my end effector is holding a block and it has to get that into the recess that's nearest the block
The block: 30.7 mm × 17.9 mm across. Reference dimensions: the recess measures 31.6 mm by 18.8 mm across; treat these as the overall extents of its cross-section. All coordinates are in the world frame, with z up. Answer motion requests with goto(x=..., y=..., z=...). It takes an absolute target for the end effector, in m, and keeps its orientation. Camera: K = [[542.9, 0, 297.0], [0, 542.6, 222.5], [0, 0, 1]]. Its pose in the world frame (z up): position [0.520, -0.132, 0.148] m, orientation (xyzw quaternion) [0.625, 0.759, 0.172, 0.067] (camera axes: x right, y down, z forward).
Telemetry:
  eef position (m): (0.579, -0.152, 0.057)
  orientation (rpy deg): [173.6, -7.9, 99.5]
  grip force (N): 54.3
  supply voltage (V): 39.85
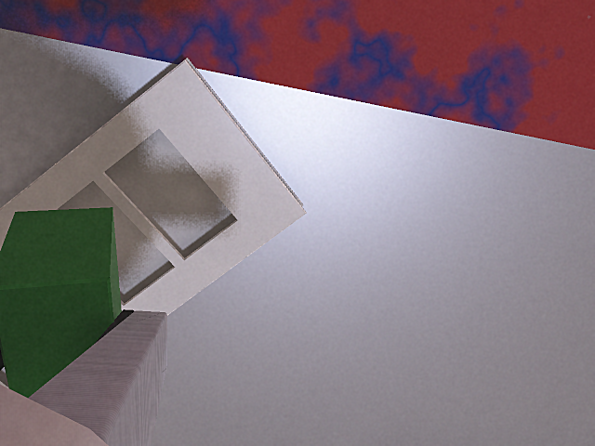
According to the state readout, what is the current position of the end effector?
(0.579, -0.152, 0.057)

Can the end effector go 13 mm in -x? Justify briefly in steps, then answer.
Now at (0.579, -0.152, 0.057)
Move by (-0.013, 0.000, 0.000)
x: 0.579 - 0.013 = 0.566
y: -0.152 + 0.000 = -0.152
z: 0.057 + 0.000 = 0.057
Answer: goto(x=0.566, y=-0.152, z=0.057)
